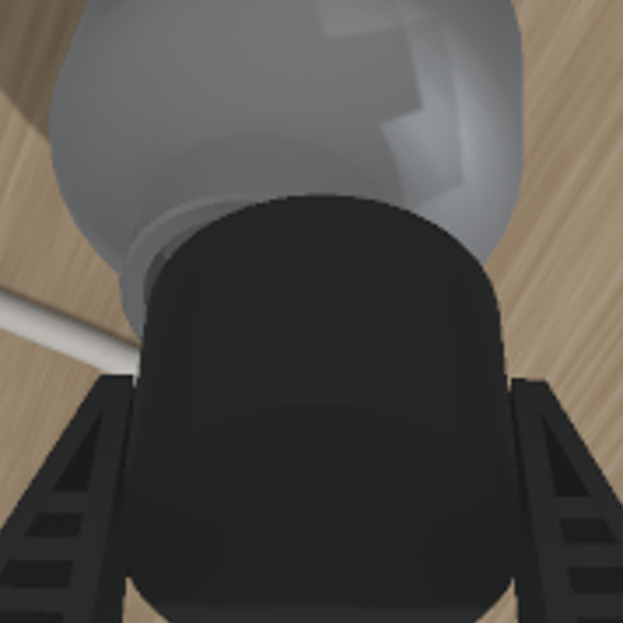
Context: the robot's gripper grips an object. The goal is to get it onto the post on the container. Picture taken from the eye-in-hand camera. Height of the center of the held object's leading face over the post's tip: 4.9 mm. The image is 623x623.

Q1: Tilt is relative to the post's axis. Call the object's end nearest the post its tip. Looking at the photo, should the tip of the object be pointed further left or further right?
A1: It should be pointed further right.
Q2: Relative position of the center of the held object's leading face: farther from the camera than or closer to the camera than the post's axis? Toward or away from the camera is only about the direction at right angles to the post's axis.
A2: closer
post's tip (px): (255, 305)
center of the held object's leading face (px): (323, 328)
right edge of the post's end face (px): (387, 326)
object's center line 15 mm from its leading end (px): (321, 455)
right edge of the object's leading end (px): (497, 345)
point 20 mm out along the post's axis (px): (225, 466)
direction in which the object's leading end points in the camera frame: [0.01, -0.58, 0.81]
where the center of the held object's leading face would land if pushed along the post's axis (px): (328, 291)
